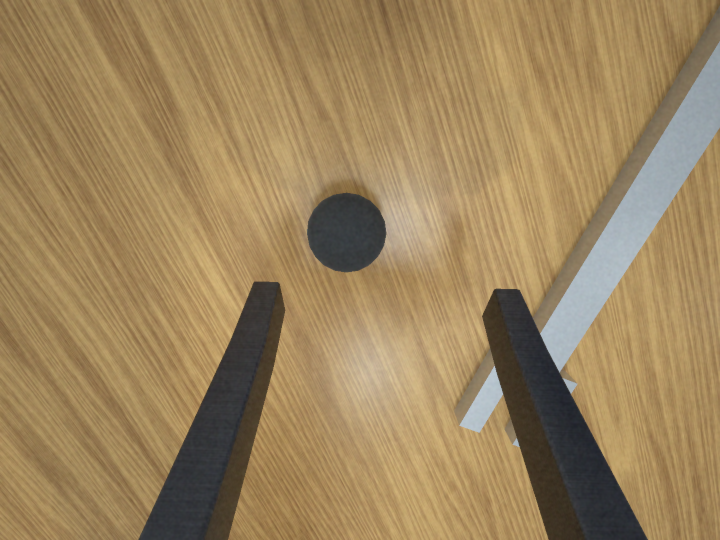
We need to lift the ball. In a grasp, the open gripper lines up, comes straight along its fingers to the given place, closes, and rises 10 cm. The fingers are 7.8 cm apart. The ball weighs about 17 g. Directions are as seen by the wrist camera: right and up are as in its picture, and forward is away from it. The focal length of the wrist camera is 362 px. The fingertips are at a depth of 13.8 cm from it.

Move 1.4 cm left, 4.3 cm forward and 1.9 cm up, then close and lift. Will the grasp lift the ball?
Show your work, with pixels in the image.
Open fingertips: [273, 252] and [429, 257]
Their height above the table: 1.6 cm
Way in: clear.
The fingers overlap it by 1.5 cm from their tips.
Width at the pads: 3.6 cm
Once gripped, the pads press on it about 20° from head-on.
Weight: about 17 g
Center of mass: [346, 232]
The pads can hold that.
Answer: Yes
